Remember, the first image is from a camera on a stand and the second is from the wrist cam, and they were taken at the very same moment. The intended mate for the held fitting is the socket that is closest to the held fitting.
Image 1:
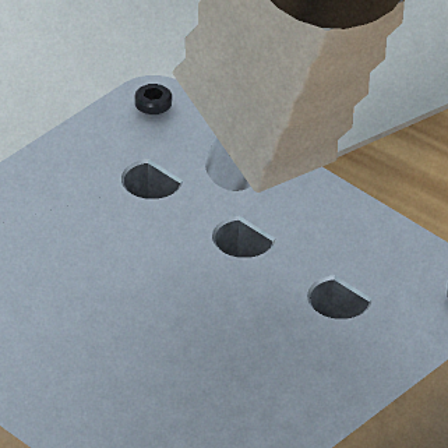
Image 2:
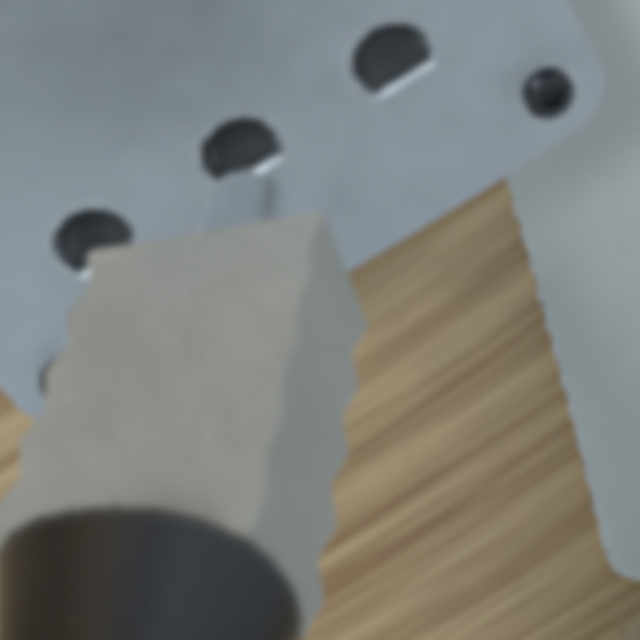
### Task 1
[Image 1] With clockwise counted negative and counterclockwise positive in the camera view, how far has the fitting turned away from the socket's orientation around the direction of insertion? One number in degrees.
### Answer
-12°
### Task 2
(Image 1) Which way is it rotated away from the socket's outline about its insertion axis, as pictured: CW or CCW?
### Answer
CW
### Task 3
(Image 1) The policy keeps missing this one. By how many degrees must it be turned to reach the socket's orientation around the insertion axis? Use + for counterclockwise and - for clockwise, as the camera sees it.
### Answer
12°
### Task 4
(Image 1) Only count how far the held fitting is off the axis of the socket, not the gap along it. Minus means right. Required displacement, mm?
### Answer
-1.7 mm
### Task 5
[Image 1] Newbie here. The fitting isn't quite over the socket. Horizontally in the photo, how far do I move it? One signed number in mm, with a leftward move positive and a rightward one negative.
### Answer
-1.7 mm
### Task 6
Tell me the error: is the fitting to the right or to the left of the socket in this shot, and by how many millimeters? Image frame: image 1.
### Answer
To the left, 1.7 millimeters
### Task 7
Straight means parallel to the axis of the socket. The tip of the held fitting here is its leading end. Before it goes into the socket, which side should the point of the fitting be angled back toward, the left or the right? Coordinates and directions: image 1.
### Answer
It should be angled back toward the right.
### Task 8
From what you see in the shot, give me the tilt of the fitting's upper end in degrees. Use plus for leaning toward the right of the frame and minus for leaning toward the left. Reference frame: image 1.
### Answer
13°
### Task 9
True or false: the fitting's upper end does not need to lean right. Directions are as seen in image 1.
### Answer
true
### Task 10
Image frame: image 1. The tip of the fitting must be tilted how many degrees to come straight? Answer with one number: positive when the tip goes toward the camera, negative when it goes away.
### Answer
+14°
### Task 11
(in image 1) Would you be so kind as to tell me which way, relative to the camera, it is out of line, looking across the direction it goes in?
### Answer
Toward the camera
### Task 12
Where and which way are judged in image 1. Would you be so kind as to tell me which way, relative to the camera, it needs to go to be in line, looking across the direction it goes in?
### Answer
Away from the camera
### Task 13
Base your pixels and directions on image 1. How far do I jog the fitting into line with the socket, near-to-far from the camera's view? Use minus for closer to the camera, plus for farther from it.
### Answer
+1.6 mm
